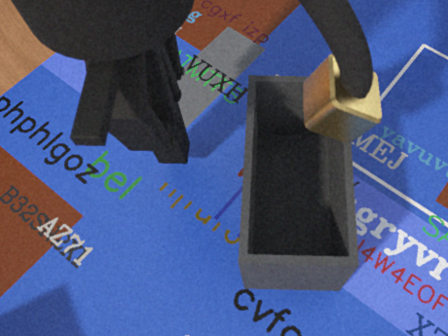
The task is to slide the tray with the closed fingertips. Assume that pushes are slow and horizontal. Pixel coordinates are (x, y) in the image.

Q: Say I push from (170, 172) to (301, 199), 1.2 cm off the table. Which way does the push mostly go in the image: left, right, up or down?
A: right

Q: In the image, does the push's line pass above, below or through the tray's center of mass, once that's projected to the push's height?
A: Through it

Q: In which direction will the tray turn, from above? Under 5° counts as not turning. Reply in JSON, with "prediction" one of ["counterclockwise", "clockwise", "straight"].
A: {"prediction": "straight"}
